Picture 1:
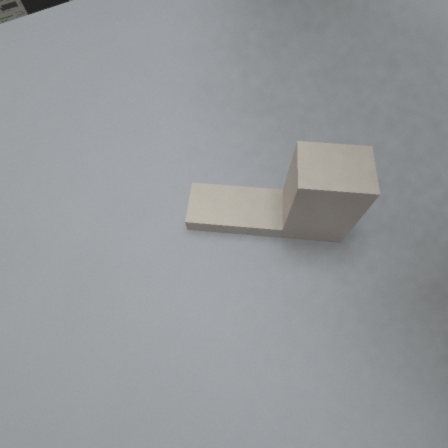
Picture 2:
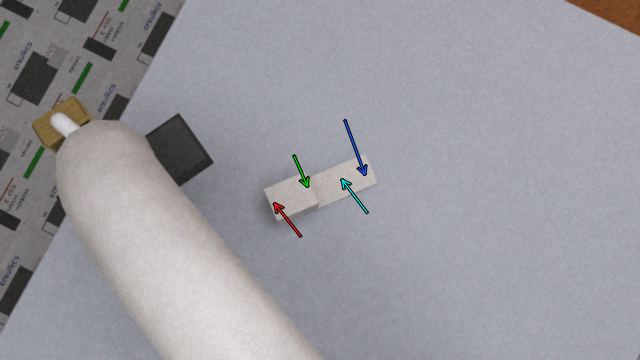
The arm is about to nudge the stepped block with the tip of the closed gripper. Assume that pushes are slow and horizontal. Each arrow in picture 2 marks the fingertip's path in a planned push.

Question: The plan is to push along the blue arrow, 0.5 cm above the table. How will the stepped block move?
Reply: It slides, and turns clockwise by about 20° (seen from above).
